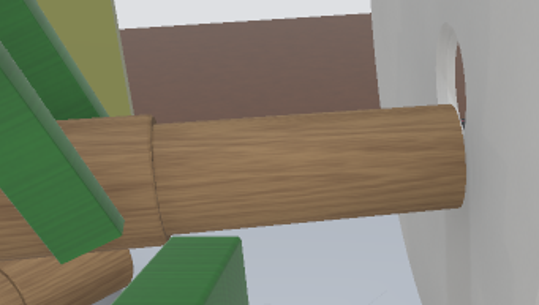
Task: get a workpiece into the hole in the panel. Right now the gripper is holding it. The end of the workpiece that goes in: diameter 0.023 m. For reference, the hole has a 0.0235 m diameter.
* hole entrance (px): (450,87)
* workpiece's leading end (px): (453,156)
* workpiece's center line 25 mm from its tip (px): (340,165)
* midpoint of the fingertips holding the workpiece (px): (101,205)
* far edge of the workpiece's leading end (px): (443,155)
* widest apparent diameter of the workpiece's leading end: 104 px
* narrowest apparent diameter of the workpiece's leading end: 22 px
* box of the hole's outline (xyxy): [437, 32, 463, 141]
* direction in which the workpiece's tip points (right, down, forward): [0.97, -0.11, 0.21]
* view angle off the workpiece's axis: 78°

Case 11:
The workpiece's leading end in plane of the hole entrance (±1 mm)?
yes
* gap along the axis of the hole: 0 mm
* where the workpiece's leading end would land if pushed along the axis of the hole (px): (455,156)
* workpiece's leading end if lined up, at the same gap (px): (448,87)

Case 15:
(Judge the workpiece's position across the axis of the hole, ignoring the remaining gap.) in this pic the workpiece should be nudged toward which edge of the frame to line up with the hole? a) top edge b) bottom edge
a

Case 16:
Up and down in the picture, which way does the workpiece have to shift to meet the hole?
Up
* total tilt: 1°
